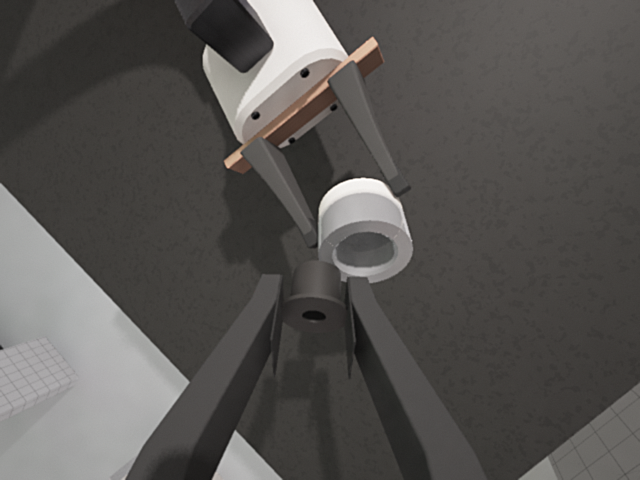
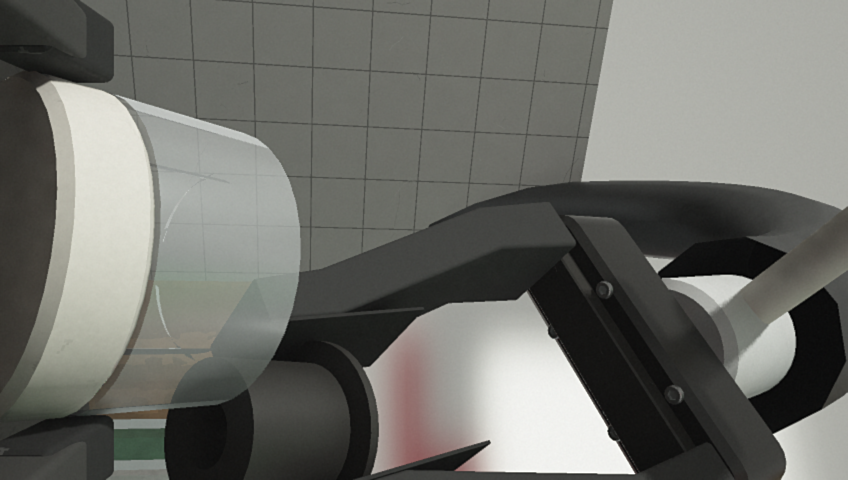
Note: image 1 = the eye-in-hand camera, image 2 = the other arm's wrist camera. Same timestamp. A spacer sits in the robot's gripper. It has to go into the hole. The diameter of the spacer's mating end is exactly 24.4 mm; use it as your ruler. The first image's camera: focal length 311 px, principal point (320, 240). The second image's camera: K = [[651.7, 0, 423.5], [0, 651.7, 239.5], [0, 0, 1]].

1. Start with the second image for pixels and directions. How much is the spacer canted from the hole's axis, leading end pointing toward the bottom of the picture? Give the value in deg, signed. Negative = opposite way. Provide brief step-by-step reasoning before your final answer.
Leading end at (206, 433)
20 mm back along its center line: (300, 429)
If it were straight, that would be at (301, 421)
The difference has a component of 7.9 px toward the bottom of the picture
At about 5.58 px/mm, that's 7.9 / 5.58 = 1.4 mm
Its tail end leans asin(1.4 / 20) = 4° that way, so its leading end points toward the top of the picture
So: -4
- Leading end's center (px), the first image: (317, 275)
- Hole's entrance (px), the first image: (365, 255)
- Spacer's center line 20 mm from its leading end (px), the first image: (314, 309)
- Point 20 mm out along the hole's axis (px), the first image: (369, 289)
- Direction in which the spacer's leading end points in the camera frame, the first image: [0.06, -0.73, 0.68]
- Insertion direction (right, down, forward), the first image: [0.00, -0.71, 0.71]
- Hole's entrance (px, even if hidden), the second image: (209, 265)
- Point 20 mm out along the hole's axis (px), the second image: (301, 275)
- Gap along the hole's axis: 1.2 mm
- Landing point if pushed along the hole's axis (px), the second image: (199, 433)
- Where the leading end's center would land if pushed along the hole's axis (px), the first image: (317, 273)
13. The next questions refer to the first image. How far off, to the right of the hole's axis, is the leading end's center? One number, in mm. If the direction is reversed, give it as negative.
-24.2
